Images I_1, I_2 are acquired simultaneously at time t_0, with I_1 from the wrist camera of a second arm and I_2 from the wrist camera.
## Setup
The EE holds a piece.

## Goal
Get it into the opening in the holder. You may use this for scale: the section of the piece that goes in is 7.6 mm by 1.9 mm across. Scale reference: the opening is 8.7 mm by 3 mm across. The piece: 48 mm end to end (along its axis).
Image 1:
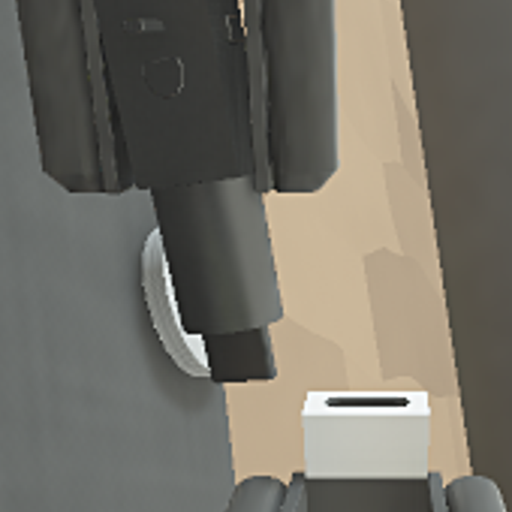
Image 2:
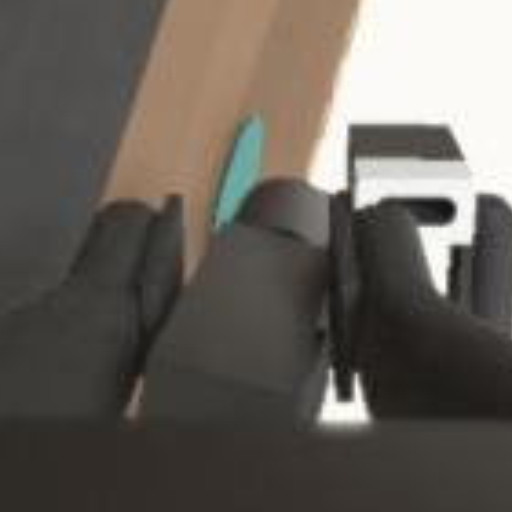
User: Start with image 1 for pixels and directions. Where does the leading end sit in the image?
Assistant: x=244, y=379

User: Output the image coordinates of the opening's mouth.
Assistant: x=366, y=402

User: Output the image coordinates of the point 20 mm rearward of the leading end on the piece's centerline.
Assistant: x=205, y=187

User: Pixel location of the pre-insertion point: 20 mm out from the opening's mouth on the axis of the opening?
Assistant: x=364, y=209

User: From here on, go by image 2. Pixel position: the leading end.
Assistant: x=296, y=202

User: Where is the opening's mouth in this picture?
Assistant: x=415, y=211

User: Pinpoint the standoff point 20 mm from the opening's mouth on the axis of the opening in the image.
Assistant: x=438, y=282

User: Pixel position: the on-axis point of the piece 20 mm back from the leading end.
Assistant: x=270, y=271

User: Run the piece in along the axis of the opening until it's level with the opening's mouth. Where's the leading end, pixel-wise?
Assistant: x=296, y=196

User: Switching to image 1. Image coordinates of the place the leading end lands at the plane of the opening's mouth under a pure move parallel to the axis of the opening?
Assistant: x=245, y=397

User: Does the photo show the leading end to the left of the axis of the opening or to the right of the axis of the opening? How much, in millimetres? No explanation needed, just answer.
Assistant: 13.2 mm left

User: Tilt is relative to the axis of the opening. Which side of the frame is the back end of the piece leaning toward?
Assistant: Left

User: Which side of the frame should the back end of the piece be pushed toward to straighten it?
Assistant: Right

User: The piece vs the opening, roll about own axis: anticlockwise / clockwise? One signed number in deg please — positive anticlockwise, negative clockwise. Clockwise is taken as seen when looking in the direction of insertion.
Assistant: -12

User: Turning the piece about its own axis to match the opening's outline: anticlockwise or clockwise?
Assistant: anticlockwise

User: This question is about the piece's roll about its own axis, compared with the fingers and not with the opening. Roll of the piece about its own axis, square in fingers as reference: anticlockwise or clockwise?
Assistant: clockwise

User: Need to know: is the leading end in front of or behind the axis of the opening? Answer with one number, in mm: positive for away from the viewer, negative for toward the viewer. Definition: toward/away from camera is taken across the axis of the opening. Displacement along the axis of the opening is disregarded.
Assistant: 3.0

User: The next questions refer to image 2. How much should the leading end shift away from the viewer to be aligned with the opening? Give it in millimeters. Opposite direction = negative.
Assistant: 4.2

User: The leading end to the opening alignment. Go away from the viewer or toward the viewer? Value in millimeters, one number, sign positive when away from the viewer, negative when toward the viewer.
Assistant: 4.2
